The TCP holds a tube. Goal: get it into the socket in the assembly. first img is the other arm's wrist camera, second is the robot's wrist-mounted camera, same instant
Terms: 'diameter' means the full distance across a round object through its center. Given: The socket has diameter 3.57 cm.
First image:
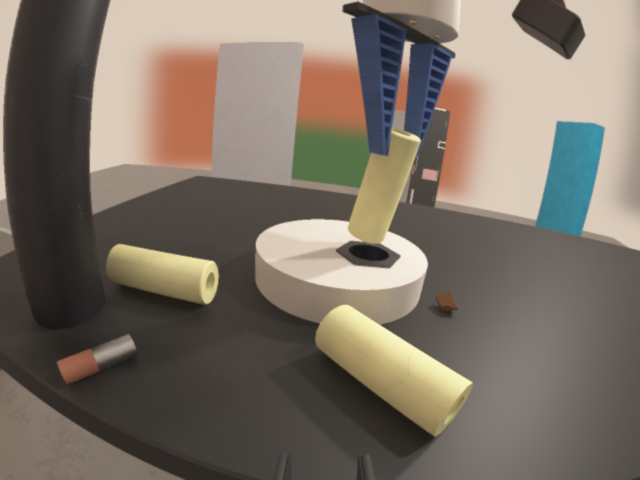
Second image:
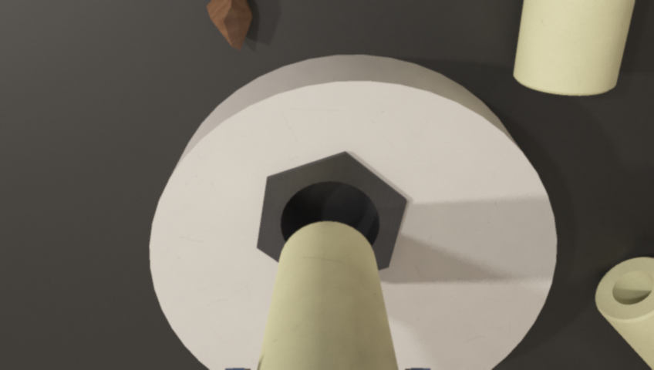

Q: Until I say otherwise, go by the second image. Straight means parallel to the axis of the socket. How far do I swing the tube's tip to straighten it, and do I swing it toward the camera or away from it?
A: 13°, toward the camera
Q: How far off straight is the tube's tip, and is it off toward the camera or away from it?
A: 13°, away from the camera
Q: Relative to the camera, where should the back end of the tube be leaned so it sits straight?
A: Away from the camera
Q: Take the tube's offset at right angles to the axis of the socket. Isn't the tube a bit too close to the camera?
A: No
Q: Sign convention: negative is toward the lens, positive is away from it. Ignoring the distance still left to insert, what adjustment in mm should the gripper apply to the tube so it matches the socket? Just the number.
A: -7.5
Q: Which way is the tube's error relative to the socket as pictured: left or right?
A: Left
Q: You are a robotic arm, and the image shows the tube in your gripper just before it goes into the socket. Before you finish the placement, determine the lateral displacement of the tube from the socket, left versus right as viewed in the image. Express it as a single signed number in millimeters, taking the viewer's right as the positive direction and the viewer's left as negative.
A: -0.9 mm
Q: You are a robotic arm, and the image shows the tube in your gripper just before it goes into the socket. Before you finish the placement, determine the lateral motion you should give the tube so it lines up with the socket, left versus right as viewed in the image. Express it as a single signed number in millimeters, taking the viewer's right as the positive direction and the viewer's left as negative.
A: +0.9 mm
